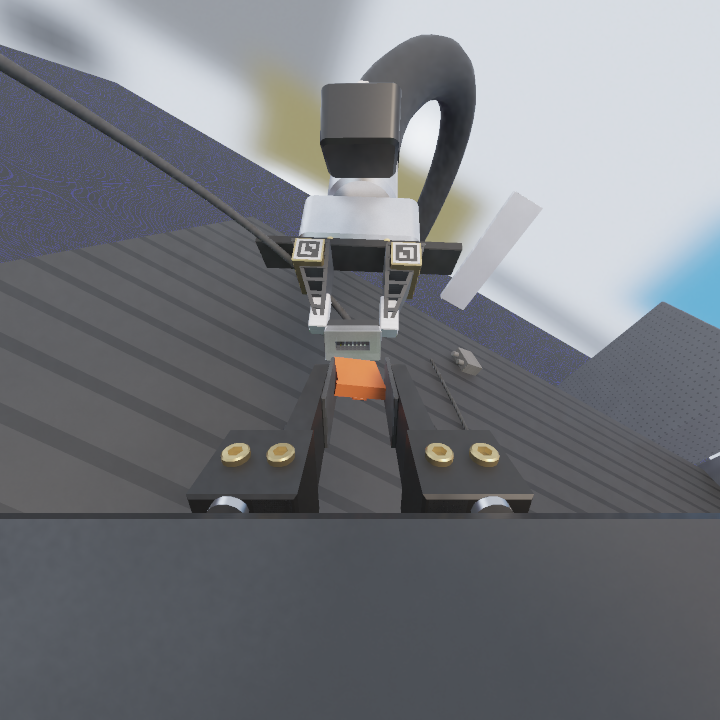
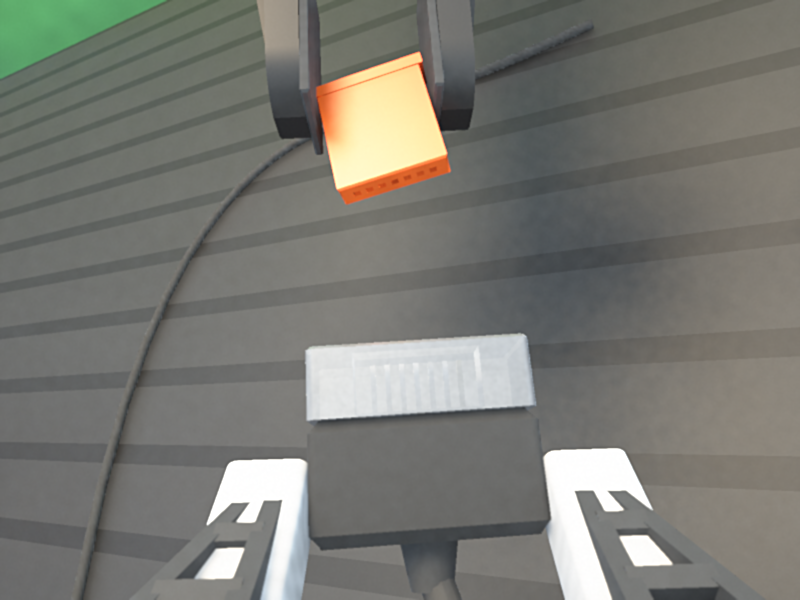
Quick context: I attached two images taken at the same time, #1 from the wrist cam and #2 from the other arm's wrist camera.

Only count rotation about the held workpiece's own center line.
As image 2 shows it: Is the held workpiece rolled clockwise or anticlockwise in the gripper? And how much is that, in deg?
Anticlockwise, 12°
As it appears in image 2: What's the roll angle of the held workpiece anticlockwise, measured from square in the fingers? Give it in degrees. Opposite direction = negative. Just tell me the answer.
12
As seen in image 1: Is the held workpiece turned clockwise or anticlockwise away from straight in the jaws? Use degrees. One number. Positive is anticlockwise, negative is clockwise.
-12
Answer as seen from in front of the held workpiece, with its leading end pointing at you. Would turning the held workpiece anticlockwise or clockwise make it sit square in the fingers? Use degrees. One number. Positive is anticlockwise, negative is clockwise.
-12
